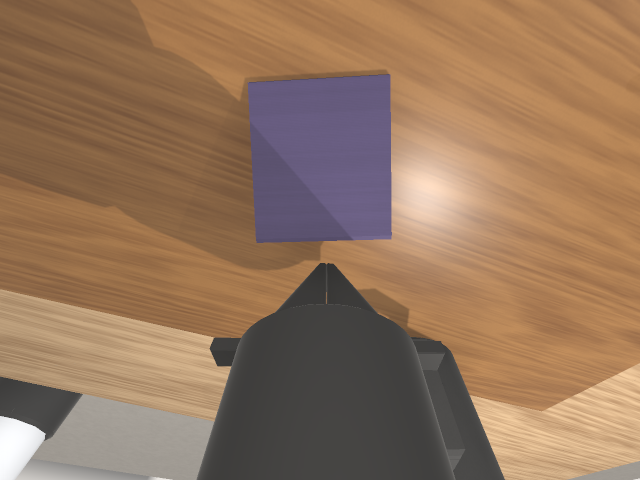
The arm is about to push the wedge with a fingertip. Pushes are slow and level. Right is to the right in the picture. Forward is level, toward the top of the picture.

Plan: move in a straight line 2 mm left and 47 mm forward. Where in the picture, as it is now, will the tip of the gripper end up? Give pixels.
(322, 202)

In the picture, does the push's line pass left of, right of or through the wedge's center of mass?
Through it

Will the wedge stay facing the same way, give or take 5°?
Yes
